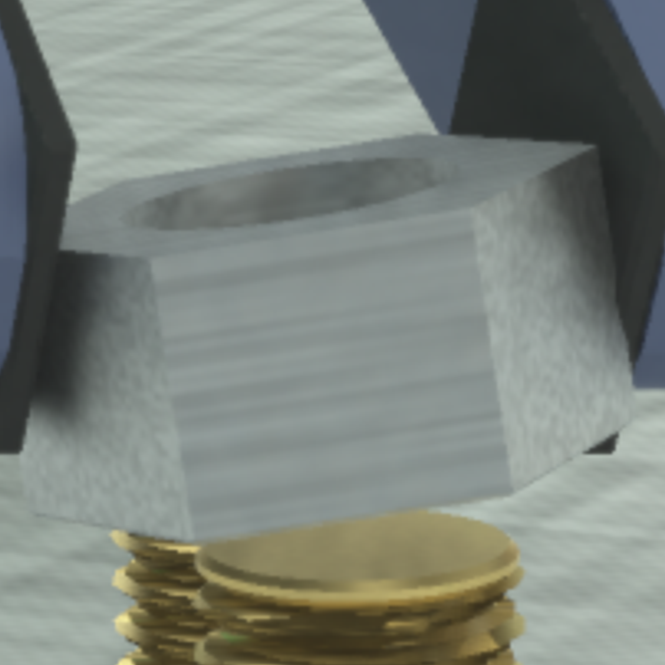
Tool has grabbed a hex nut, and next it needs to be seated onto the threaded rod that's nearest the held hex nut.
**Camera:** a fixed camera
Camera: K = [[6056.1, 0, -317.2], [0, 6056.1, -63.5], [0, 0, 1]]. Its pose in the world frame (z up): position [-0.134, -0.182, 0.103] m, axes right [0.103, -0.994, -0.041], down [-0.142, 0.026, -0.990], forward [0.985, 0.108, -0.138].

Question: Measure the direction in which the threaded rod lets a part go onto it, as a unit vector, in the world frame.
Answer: [0.00, 0.00, -1.00]

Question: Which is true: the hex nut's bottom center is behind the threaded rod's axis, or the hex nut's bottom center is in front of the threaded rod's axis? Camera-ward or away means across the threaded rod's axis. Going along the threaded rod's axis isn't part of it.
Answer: behind

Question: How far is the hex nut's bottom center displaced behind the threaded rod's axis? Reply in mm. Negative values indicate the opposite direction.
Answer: 3.1

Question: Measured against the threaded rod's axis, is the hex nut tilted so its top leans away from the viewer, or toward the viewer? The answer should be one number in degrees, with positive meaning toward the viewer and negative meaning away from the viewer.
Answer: -2

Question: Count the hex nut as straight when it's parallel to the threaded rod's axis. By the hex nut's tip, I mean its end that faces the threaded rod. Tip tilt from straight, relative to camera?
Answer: 2° toward the camera.

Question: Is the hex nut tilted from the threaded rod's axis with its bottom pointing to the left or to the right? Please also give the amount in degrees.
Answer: 7 degrees right

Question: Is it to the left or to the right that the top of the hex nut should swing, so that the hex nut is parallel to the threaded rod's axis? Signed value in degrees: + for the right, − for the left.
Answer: 7

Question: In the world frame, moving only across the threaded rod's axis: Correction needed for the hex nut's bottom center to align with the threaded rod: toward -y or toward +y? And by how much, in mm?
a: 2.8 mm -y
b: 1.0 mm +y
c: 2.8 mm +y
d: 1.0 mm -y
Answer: d

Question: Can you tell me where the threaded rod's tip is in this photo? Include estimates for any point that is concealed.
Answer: [356, 543]

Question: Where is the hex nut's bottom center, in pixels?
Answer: [333, 469]

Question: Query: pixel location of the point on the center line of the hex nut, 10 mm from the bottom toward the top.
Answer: [301, 266]

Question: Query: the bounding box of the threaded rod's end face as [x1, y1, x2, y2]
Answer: [204, 507, 509, 580]

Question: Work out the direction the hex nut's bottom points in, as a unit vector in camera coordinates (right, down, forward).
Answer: [0.16, 0.98, 0.10]

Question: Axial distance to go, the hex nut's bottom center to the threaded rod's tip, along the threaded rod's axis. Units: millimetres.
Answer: 2.9 mm

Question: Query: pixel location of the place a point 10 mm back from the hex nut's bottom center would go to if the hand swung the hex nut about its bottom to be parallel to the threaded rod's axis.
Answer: [327, 265]
